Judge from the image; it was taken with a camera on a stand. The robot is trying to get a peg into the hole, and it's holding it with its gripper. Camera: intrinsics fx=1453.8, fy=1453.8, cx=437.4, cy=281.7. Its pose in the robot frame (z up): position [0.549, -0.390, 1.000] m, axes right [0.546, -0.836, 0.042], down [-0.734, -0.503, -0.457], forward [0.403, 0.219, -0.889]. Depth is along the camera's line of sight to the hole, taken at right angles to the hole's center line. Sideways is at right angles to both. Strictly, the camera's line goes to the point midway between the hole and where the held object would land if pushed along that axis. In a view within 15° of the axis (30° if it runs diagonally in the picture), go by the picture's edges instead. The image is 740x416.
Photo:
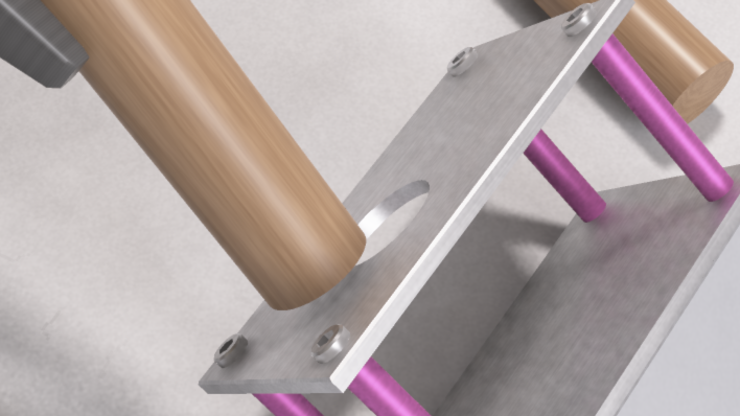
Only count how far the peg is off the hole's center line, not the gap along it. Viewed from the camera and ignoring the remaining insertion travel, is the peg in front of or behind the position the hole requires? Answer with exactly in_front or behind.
in_front
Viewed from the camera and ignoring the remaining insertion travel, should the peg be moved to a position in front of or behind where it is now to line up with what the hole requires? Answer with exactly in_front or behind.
behind
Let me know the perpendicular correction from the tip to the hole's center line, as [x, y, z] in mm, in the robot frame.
[11.6, -0.9, 1.2]
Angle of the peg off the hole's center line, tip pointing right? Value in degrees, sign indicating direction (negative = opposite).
-7
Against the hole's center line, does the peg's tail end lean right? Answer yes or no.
yes
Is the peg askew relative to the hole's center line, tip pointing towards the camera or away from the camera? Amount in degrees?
7° away
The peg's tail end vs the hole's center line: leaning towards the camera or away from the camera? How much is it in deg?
7° towards
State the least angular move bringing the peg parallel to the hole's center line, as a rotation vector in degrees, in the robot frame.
[-9, -2, 3]
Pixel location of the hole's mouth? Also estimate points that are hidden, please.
(383, 223)
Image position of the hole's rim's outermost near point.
(397, 235)
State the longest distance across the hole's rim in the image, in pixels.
121
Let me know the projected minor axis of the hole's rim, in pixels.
36
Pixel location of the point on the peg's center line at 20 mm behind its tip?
(231, 159)
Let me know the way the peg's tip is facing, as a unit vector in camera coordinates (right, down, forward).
[0.52, 0.72, 0.46]
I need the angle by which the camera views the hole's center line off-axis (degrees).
72
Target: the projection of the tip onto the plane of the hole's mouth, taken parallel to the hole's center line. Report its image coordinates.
(331, 284)
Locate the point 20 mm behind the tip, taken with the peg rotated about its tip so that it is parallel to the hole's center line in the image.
(215, 167)
